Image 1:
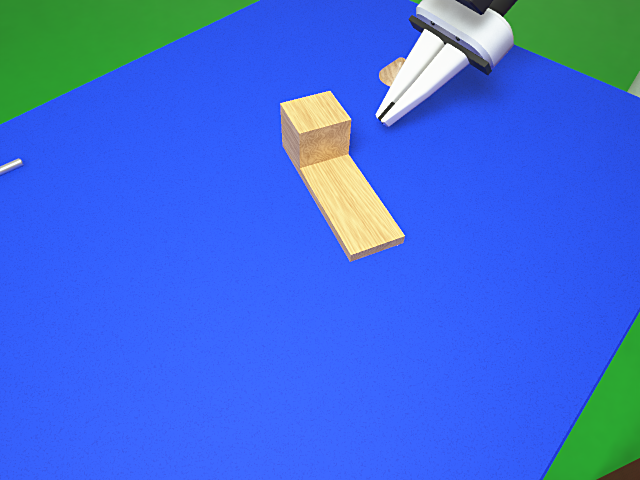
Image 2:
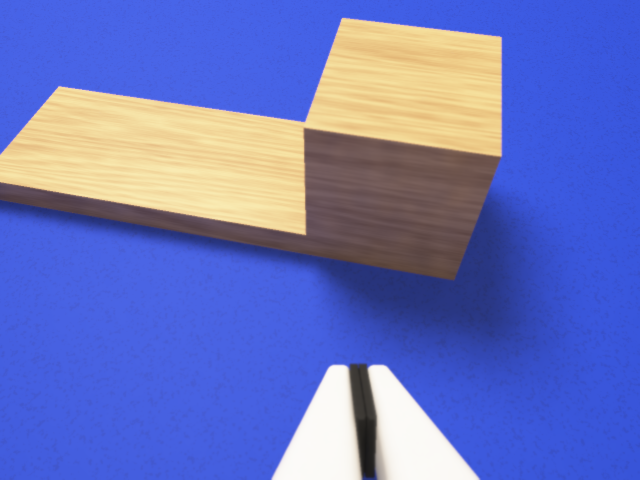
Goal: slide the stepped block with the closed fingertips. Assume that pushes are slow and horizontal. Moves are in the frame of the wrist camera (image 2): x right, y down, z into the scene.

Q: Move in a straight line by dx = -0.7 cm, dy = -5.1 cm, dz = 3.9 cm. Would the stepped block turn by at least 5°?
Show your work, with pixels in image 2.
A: The push goes from (357, 389) to (327, 192).
In image 2, it goes mostly up.
The center of mass is at (320, 154). Projected to the push's height, it's at (320, 159).
The push's line passes through the center of mass.
Pushing up, through the center of mass, slides it with almost no turn.
Answer: No

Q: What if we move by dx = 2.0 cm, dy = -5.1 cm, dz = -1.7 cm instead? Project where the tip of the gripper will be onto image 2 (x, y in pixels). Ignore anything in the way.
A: (462, 167)
